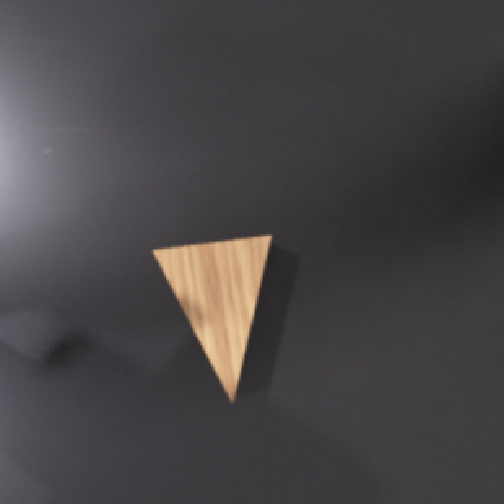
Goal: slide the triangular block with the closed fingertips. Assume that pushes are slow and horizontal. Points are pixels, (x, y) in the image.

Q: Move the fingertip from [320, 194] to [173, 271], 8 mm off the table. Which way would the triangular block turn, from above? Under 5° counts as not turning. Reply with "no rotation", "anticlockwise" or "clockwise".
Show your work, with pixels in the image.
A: In the image, it goes mostly left.
The center of mass is at [220, 297].
The push's line passes above the center of mass.
Pushing left, above the center of mass, turns it counterclockwise.
Answer: anticlockwise
